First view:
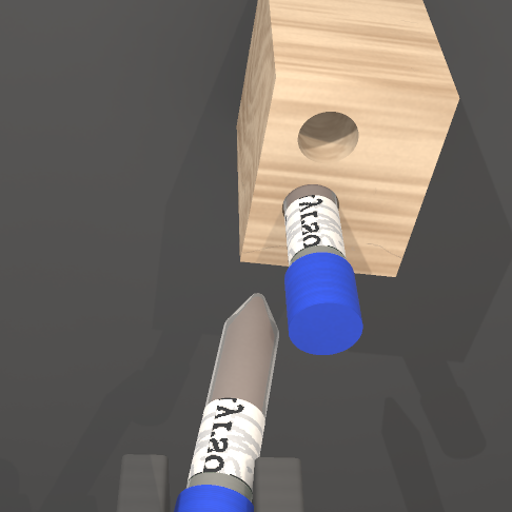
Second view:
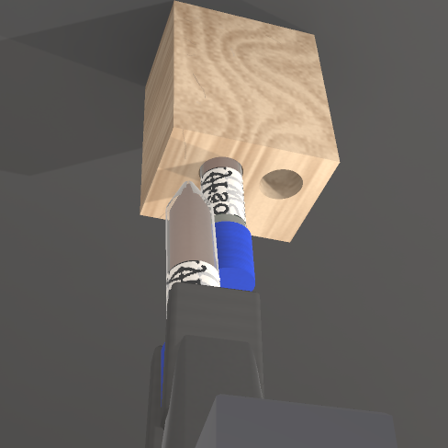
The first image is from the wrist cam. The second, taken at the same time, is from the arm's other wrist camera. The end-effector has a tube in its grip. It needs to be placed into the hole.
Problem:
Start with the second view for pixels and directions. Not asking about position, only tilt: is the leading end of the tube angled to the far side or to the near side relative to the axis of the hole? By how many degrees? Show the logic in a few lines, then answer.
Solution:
If it were straight, the tube would be seen about 47° from end-on
It's seen about 38° from end-on
Its rear end leans 47 - 38 = 9° to the near side, so its leading end points to the far side
So: far side, 9°
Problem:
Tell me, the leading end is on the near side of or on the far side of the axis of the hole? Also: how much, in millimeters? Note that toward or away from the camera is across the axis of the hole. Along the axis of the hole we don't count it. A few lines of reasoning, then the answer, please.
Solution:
The second view: leading end at [188, 185], hole at [280, 184]
The first view: leading end at [258, 298], hole at [328, 138]
Let g be the gap along the axis, d the offset away from the second view's camera, and s the offset to the right in the second view
s ≈ -22.2 mm
In the second view it looks -2.4 mm out along the axis: 0.74 g + 0.67 d + 0.05 s = -2.4
In the first view it looks -18.0 mm across the axis (right is positive): 1.0 d - 0.04 s = -18.0
Solving: g = 15.4 mm, d = -18.9 mm
So: near side, 18.9 mm
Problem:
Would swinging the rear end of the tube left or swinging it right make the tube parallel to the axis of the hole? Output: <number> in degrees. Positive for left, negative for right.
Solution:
+2
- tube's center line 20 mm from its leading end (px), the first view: [242, 374]
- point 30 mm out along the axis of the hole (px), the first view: [344, 240]
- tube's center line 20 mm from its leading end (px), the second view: [191, 244]
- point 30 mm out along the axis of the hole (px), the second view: [293, 280]
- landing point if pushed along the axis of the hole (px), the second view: [187, 138]
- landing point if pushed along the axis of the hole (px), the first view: [255, 247]
